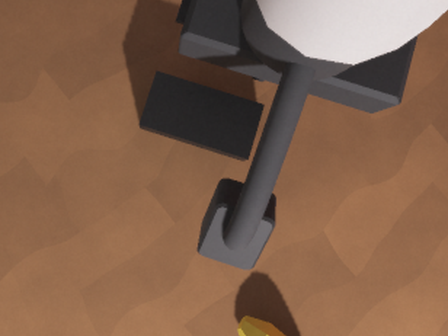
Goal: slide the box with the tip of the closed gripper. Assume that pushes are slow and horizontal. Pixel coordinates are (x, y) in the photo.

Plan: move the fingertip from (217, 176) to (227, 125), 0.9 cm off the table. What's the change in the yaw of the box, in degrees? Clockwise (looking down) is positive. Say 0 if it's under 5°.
-29
